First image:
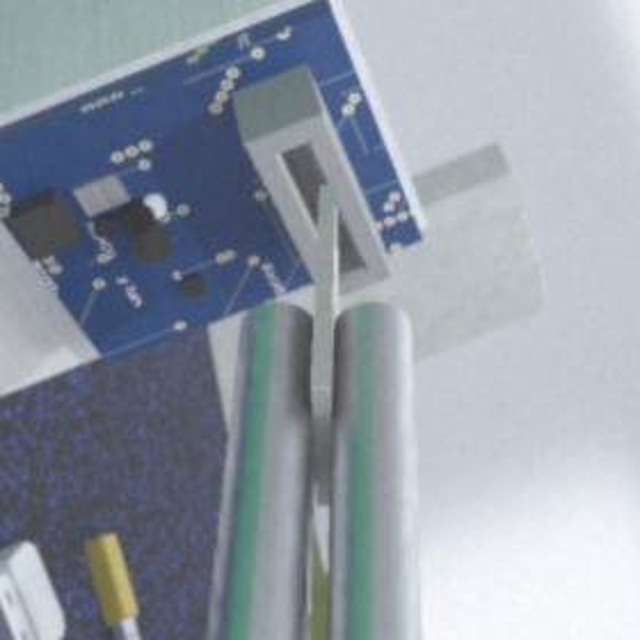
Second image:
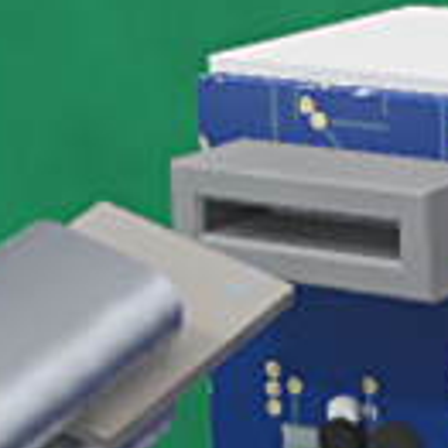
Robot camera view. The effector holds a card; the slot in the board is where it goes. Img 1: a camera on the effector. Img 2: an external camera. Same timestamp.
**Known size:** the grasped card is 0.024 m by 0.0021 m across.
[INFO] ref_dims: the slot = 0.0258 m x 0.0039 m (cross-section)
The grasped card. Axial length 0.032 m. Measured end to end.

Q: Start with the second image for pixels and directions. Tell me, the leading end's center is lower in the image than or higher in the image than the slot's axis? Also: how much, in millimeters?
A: 1 mm higher
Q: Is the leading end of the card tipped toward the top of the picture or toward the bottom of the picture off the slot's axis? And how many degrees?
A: 13° up
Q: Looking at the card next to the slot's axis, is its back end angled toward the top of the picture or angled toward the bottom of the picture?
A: down
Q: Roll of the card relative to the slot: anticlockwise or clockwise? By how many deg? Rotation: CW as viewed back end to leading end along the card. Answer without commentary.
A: 18° clockwise
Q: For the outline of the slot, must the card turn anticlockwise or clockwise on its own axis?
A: anticlockwise
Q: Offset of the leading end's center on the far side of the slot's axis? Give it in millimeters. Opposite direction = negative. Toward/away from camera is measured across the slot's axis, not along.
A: 4
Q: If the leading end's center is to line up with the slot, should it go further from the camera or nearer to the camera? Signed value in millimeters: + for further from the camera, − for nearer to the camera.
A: -4
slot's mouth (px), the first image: (323, 216)
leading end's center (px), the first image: (330, 249)
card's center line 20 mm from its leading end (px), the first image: (326, 367)
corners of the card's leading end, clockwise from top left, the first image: (319, 184), (336, 184), (339, 307), (324, 307)
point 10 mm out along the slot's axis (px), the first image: (336, 259)
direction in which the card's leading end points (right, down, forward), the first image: [0.00, -0.68, 0.74]
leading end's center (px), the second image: (197, 250)
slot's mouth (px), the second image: (295, 230)
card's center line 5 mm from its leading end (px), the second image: (170, 271)
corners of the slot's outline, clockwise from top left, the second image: (198, 200), (395, 226), (396, 262), (200, 235)
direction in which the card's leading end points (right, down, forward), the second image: [0.47, -0.43, 0.77]
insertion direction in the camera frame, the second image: [0.51, -0.21, 0.83]
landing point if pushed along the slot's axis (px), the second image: (266, 226)
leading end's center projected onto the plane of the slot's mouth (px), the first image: (314, 197)
